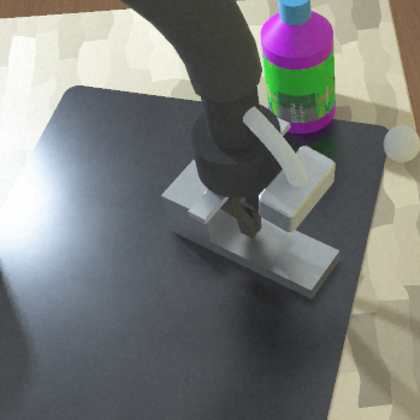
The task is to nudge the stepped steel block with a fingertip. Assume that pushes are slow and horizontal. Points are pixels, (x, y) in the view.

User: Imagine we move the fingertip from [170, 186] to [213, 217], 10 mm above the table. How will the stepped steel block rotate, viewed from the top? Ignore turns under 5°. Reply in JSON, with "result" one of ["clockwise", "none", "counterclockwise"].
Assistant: {"result": "none"}
